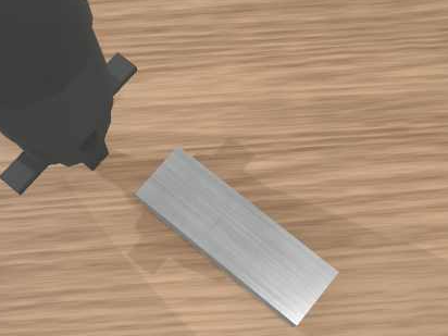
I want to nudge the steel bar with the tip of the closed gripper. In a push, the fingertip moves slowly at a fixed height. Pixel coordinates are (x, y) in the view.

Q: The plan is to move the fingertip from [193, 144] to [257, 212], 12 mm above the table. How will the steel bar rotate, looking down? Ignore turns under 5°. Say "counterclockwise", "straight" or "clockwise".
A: straight
